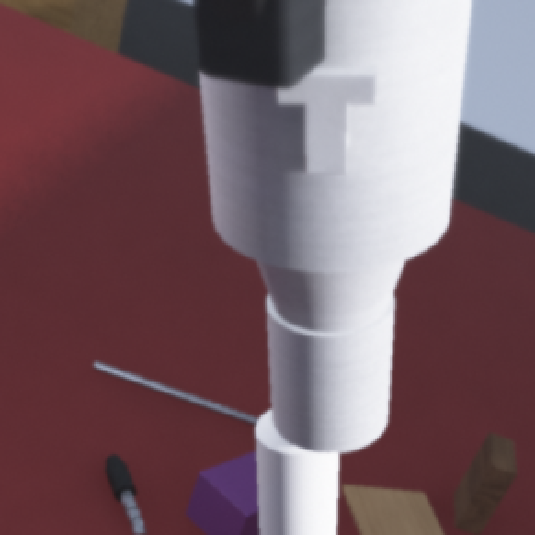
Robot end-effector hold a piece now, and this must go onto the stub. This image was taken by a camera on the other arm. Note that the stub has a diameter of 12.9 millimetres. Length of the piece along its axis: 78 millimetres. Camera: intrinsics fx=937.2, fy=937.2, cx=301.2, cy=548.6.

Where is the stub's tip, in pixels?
[297, 417]
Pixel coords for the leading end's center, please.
[329, 417]
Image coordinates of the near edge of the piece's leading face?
[330, 454]
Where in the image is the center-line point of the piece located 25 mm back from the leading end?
[330, 267]
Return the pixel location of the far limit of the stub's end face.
[297, 401]
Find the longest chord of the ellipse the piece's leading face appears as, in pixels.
114
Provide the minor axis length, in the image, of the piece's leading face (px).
71
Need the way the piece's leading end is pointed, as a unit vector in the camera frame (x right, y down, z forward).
[0.02, 0.69, 0.72]
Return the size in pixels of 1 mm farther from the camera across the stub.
3.9
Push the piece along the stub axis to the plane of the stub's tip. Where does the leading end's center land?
[329, 420]
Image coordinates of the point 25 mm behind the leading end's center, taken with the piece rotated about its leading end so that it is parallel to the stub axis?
[333, 263]
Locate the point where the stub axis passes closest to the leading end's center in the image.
[297, 414]
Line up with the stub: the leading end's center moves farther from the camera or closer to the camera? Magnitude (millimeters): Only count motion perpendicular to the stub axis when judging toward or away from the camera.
0.7 mm farther
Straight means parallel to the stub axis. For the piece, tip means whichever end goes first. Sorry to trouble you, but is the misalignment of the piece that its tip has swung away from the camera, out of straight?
Yes
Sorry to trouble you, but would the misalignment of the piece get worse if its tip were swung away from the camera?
Yes
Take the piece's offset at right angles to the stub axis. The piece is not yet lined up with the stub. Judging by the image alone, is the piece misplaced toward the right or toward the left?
Toward the right
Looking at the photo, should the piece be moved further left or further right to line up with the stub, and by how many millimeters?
Further left, 4.9 mm
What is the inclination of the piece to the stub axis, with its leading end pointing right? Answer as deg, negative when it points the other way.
1
